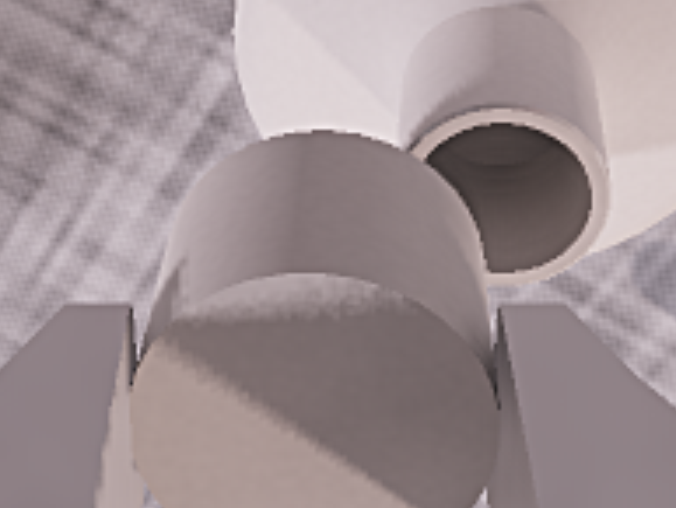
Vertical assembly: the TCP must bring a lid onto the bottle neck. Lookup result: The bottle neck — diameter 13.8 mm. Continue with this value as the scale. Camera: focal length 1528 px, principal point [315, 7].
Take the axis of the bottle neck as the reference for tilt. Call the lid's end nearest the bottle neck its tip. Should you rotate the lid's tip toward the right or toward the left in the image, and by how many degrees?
Toward the right, 2.5°
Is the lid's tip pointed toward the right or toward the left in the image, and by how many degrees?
Toward the left, 2.5°
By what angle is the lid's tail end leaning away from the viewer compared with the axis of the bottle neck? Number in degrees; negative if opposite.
-2.9
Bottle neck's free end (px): [501, 199]
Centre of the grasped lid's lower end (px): [324, 268]
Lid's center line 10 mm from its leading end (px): [317, 373]
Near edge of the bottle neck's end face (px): [509, 105]
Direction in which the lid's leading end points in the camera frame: [0.05, -0.40, 0.92]
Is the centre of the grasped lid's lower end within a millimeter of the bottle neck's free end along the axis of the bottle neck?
No
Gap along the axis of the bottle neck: 8.3 mm
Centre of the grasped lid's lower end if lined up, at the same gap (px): [504, 279]
